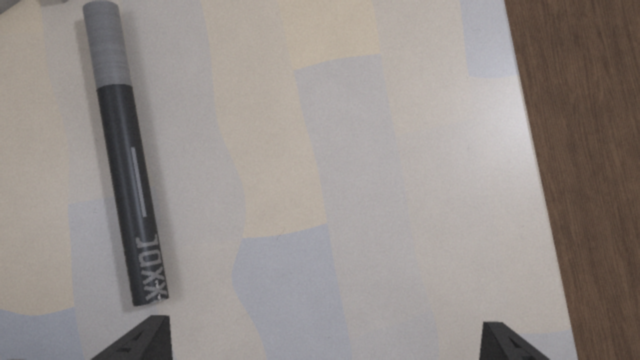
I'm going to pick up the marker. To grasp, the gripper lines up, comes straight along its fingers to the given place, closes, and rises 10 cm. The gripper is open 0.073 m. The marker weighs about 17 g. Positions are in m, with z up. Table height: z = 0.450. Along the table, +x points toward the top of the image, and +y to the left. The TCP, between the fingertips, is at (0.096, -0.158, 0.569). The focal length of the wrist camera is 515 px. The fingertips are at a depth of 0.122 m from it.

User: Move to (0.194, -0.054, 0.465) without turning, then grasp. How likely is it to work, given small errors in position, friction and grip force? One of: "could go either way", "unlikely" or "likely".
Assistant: unlikely

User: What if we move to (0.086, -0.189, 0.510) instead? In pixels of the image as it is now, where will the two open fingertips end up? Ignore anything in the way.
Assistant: (308, 331) and (517, 335)
